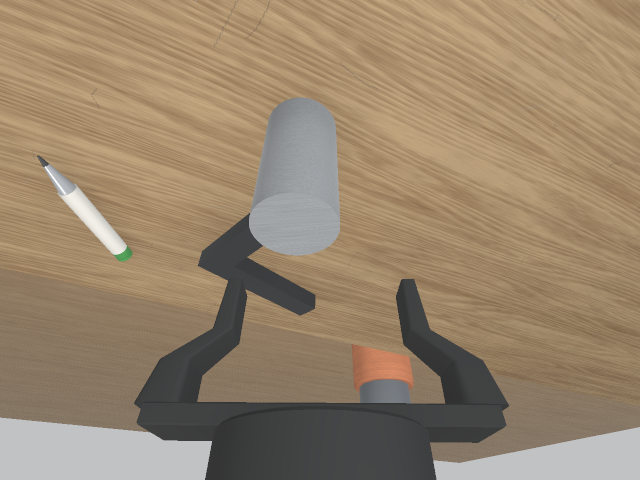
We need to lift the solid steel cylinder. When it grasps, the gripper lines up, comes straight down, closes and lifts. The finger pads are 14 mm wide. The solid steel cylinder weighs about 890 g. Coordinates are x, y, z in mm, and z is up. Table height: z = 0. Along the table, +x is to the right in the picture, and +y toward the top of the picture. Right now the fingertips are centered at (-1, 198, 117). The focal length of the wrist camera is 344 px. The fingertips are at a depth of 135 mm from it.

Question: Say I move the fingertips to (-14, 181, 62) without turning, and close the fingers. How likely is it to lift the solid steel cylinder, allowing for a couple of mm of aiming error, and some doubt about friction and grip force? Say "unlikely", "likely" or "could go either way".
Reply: could go either way
